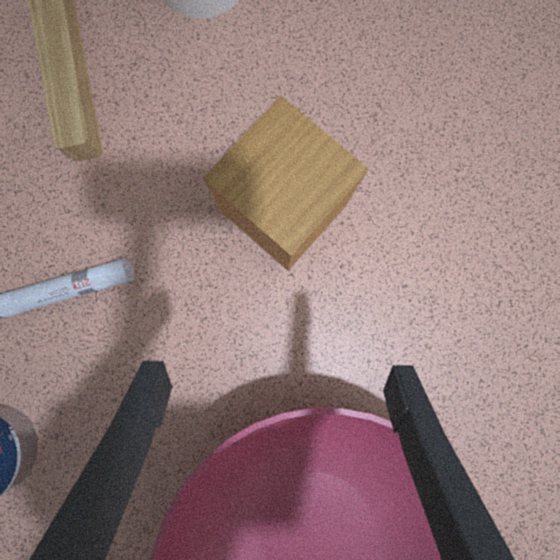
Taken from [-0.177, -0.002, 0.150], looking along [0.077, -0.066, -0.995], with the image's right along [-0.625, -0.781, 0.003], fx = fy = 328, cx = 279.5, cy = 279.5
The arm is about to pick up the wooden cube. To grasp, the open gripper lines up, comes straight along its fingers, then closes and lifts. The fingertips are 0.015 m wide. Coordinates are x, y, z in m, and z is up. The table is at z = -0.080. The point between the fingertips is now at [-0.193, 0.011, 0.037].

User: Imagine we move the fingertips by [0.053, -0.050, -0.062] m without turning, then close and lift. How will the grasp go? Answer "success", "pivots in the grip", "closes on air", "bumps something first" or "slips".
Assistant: slips
